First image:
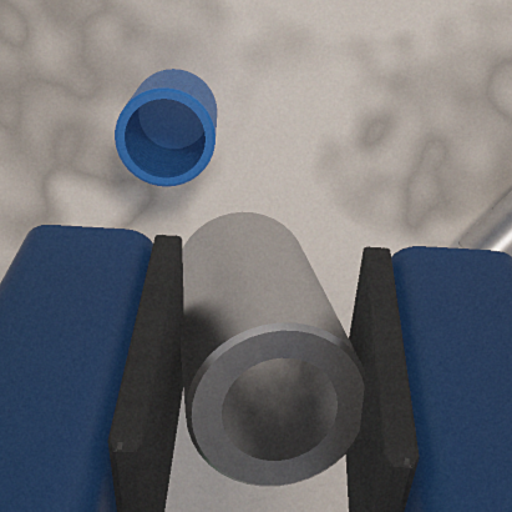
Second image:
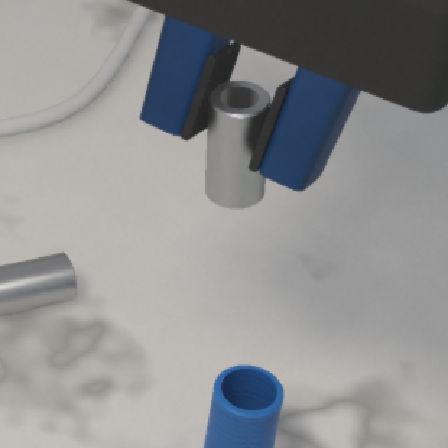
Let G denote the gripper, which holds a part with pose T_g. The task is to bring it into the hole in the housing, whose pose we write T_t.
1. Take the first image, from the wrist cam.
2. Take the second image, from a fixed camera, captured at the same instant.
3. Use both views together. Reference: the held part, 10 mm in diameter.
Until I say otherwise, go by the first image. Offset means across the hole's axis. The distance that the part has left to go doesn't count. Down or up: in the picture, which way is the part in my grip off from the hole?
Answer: down
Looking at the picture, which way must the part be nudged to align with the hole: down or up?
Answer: Up
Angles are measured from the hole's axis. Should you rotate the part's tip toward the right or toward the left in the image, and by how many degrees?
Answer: Toward the right, 5°
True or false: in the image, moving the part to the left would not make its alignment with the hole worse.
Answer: True
